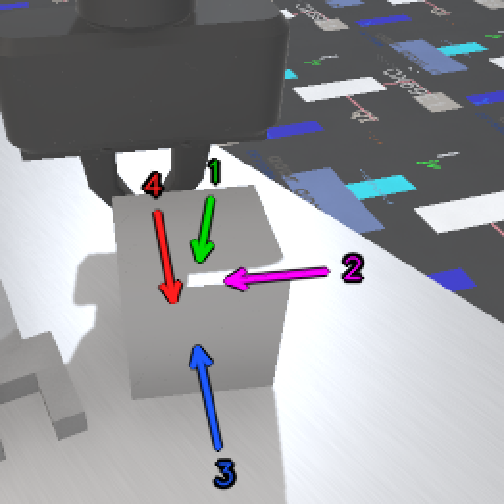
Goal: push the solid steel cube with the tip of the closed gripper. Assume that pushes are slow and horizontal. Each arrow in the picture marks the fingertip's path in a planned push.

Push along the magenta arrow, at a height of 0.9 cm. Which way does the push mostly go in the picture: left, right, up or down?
left

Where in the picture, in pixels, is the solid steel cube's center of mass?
(193, 292)

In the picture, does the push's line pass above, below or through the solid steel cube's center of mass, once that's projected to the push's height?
Above it

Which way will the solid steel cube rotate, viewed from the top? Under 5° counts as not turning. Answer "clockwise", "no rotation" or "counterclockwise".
counterclockwise
